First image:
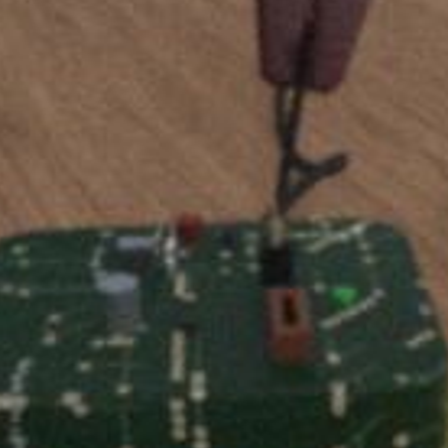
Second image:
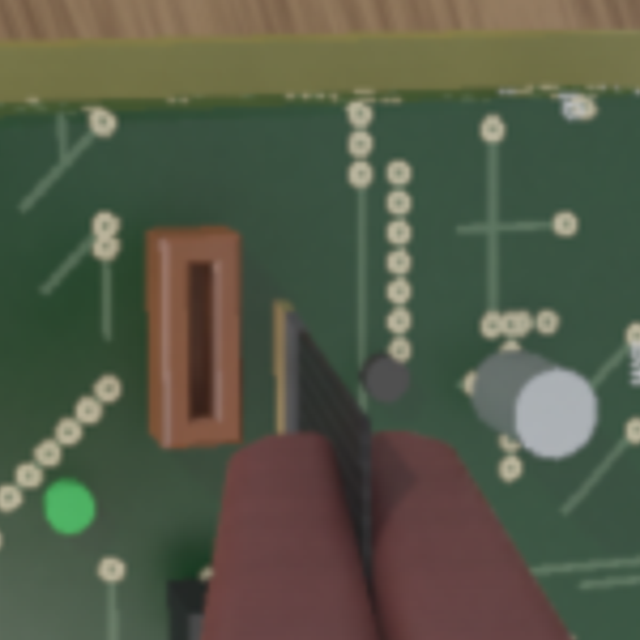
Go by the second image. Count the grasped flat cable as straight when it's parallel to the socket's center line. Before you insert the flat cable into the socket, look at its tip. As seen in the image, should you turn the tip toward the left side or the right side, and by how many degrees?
The left side, 10 degrees
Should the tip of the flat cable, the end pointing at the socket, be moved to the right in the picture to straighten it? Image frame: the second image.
No
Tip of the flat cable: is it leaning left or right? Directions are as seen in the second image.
Right.
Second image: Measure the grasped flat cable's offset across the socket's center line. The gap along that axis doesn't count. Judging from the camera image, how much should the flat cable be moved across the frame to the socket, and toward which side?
2 mm toward the left
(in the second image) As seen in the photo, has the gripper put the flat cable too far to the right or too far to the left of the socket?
It has put it too far to the right.
